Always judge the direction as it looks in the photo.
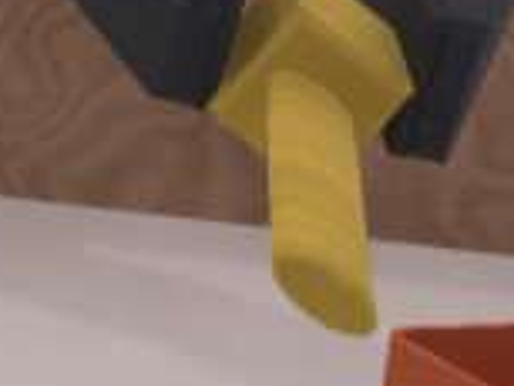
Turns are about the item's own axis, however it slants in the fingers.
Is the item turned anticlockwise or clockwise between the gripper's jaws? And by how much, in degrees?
clockwise, 24 degrees

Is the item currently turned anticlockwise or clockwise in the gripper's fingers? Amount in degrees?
clockwise, 24 degrees
